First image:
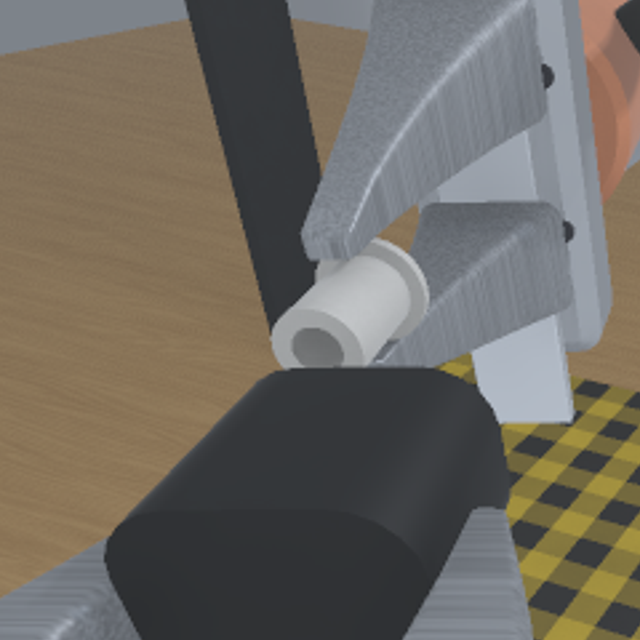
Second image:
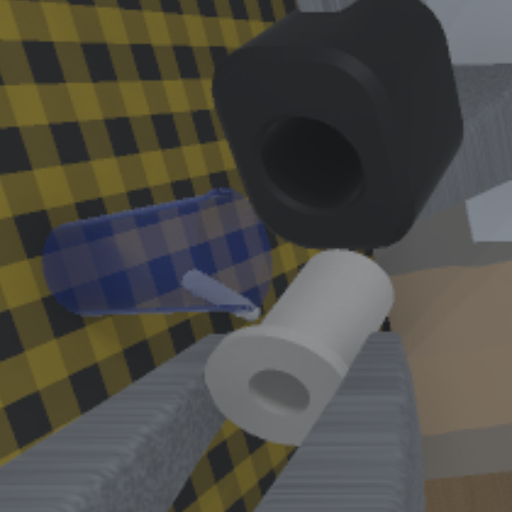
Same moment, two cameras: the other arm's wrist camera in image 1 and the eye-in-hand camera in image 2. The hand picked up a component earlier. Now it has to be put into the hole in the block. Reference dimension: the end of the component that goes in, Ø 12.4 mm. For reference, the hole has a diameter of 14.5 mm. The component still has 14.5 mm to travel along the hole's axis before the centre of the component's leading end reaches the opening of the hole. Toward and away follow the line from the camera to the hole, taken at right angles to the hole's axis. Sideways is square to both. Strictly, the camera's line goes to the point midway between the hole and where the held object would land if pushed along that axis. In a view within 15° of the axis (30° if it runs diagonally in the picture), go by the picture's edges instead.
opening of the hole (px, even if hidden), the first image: (379, 453)
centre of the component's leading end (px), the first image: (317, 350)
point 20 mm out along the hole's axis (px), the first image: (426, 381)
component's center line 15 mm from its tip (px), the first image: (357, 307)
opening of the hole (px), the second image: (310, 166)
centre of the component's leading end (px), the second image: (348, 287)
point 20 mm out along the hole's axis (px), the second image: (247, 234)
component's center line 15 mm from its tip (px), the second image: (305, 353)
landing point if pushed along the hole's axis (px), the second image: (382, 236)
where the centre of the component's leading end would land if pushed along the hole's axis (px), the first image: (271, 401)

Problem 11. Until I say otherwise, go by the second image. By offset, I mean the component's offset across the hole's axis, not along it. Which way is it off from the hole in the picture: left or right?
Right

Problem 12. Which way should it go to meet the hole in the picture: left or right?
Left
